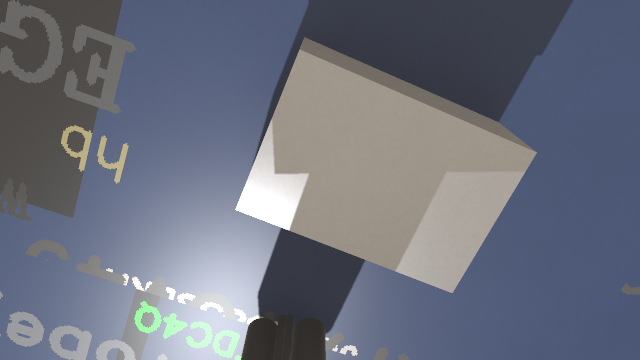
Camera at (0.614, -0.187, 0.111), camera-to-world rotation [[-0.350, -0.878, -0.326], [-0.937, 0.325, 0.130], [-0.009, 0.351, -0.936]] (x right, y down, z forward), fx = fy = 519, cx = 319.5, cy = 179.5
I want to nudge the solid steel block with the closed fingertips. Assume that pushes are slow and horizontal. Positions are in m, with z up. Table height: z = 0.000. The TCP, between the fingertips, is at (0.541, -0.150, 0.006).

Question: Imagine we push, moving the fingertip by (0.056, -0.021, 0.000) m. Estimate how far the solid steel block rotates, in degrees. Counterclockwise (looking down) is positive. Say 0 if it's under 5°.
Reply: -48

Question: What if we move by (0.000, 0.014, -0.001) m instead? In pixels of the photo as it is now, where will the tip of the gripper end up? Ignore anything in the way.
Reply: (236, 354)

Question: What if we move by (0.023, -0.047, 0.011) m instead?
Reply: (459, 220)

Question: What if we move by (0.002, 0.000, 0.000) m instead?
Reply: (284, 335)
